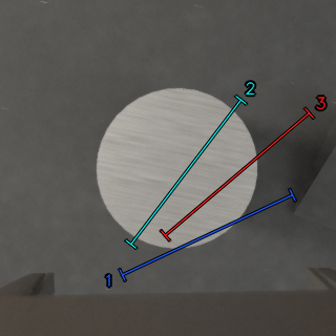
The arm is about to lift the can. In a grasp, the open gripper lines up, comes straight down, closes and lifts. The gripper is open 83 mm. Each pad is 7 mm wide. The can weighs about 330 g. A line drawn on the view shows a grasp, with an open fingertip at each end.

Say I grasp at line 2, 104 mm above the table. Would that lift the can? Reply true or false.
true
